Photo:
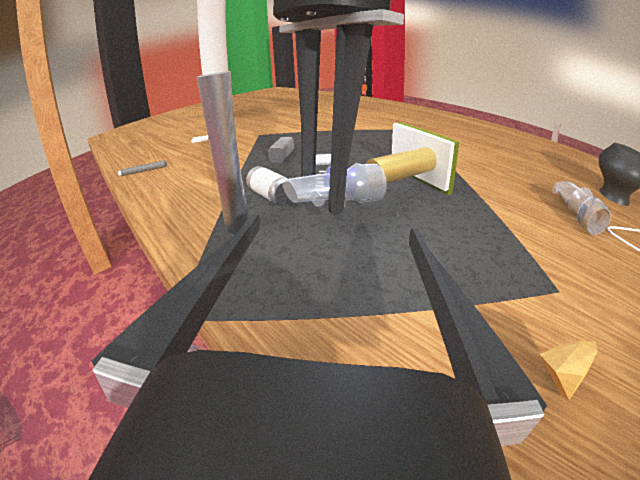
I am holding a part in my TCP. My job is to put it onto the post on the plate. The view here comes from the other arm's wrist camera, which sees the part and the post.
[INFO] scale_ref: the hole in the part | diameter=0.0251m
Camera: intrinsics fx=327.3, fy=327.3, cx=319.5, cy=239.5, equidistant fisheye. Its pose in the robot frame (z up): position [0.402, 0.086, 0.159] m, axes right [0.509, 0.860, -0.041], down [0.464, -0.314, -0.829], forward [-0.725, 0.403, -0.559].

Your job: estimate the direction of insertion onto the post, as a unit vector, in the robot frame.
[0.00, 1.00, 0.00]
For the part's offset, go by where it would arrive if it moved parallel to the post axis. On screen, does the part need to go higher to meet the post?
Yes
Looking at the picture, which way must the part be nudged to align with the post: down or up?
Up
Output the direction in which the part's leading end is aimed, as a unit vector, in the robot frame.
[0.11, 0.99, -0.13]
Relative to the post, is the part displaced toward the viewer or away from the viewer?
Toward the viewer
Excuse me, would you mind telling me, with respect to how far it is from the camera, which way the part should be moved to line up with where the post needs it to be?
Farther from the camera
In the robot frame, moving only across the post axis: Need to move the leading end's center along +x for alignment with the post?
No
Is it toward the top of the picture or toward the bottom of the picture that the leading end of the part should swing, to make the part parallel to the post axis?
Up
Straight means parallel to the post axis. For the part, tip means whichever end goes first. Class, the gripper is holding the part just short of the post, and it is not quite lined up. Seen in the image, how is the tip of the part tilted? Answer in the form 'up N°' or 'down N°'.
down 9°
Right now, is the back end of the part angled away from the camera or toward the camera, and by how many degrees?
Away from the camera, 2 degrees
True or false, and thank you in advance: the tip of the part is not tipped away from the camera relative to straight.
True
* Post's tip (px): x=373, y=172
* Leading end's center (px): x=375, y=182
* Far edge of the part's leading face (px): x=366, y=184
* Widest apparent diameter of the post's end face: 28 px
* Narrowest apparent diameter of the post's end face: 16 px
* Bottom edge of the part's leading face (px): x=378, y=200
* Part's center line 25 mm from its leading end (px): x=347, y=184
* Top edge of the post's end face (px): x=369, y=159
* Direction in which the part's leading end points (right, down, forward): [0.91, -0.16, 0.39]
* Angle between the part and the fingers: 88°
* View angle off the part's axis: 56°
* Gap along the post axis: 11 mm
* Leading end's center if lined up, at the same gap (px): x=363, y=175
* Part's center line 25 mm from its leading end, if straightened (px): x=349, y=190
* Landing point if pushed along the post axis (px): x=386, y=179
